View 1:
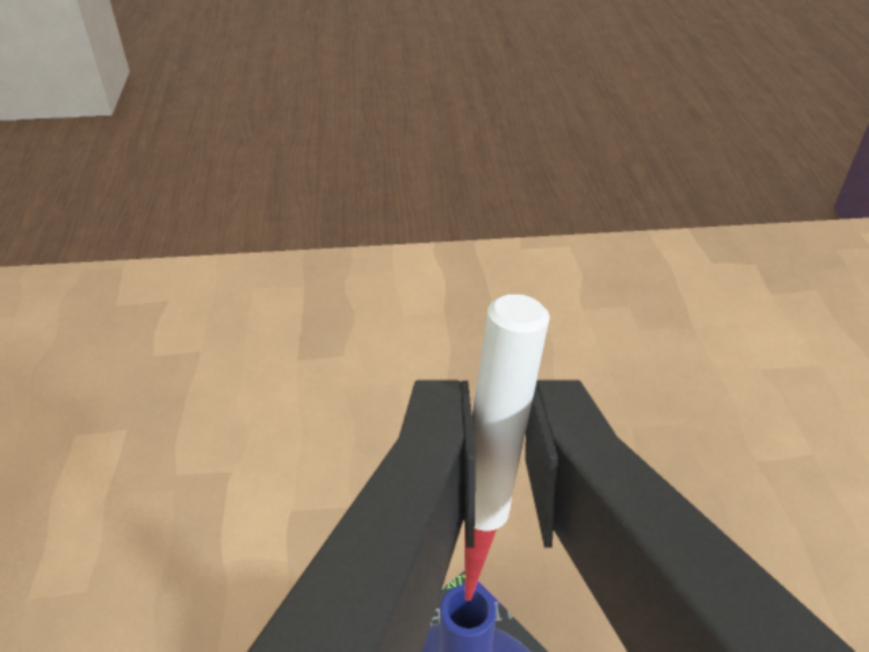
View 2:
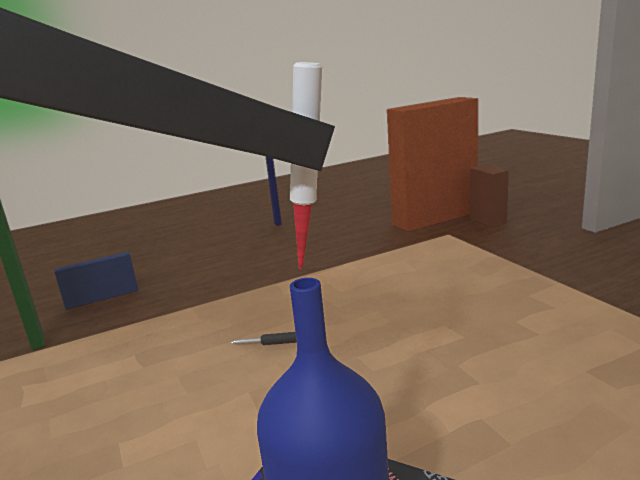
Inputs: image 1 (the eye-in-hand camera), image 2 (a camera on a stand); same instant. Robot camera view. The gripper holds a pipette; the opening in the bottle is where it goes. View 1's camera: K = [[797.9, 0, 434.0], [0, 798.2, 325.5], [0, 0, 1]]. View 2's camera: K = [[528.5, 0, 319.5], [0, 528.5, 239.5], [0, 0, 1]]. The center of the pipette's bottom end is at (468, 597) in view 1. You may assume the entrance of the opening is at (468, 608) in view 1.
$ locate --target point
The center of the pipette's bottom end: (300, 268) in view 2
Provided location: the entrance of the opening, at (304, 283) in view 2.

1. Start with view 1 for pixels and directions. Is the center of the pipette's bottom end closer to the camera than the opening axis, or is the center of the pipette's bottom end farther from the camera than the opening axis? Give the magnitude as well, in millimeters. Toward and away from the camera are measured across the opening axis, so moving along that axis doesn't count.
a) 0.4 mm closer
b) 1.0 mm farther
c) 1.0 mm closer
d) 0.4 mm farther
c
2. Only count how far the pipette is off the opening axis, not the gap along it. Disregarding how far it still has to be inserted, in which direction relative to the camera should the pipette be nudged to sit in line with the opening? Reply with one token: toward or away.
away
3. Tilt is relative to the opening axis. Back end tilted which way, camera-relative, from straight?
Away from the camera.
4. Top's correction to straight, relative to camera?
7° toward the camera.
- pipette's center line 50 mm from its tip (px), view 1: (497, 432)
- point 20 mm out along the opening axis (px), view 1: (470, 562)
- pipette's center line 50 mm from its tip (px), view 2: (305, 143)
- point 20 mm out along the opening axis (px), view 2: (299, 237)
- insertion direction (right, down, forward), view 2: [0.09, 0.93, 0.35]
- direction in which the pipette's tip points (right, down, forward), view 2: [-0.05, 0.92, 0.39]
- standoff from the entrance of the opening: 7.0 mm
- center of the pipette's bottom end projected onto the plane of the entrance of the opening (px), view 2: (302, 284)
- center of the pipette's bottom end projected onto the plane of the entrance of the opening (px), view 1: (467, 612)
